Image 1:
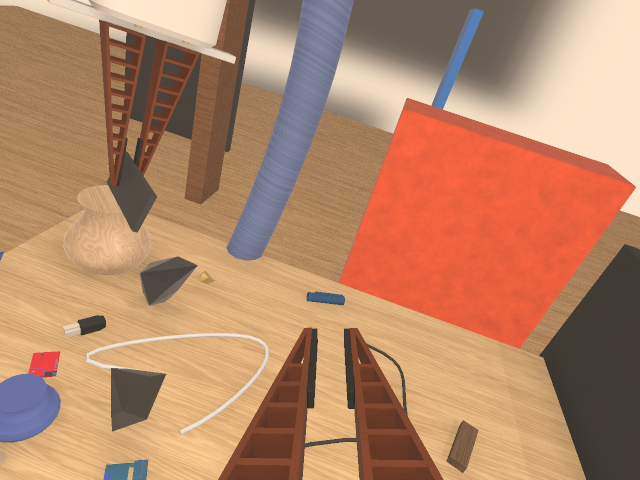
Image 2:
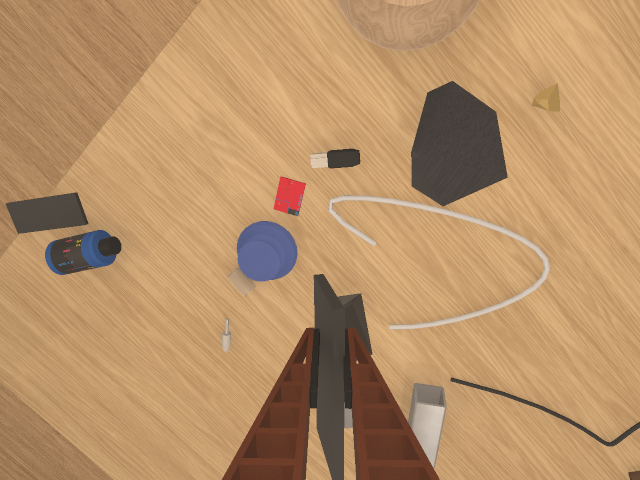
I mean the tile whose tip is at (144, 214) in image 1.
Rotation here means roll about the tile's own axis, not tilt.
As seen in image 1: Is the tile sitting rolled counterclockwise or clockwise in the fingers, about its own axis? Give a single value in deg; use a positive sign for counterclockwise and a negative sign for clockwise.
-15
